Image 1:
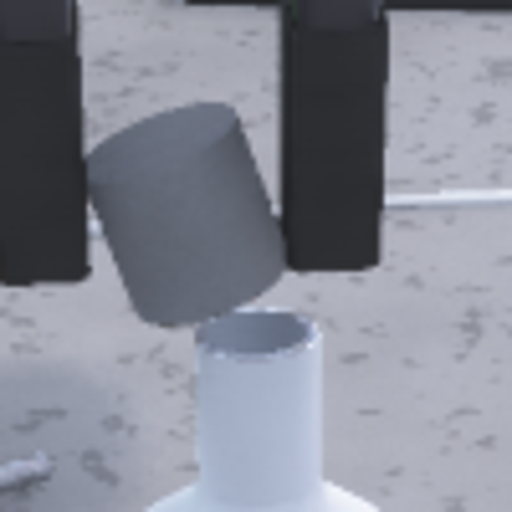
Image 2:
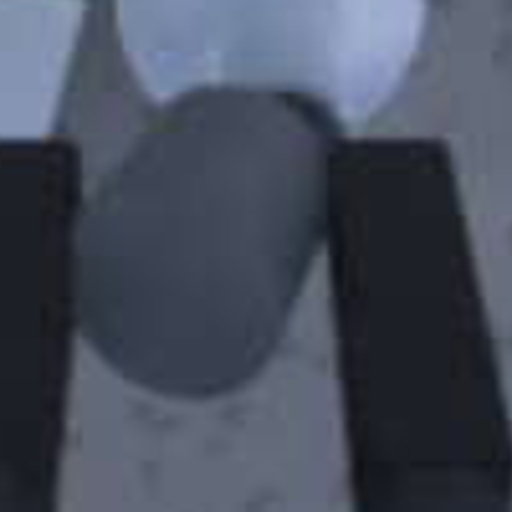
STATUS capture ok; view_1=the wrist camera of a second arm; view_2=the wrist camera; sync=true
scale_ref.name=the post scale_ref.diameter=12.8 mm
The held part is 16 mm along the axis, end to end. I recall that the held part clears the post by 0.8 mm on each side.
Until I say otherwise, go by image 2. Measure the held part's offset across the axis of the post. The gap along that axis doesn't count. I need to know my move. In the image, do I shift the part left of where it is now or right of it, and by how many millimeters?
Right of it, 4.3 mm
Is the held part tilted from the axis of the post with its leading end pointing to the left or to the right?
right
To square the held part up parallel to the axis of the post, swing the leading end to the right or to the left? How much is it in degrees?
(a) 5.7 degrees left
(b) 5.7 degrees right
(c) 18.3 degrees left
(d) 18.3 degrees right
c
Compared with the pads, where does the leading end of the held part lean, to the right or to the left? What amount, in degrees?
18.5 degrees right
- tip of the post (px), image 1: (256, 332)
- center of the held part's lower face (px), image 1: (213, 285)
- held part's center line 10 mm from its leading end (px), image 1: (179, 199)
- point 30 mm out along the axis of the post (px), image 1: (252, 51)
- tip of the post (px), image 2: (285, 147)
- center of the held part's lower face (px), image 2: (236, 177)
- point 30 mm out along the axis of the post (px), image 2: (310, 390)
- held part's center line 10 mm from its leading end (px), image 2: (198, 243)
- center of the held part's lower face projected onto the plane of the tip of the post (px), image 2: (235, 144)
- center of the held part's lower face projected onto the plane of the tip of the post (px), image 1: (214, 332)
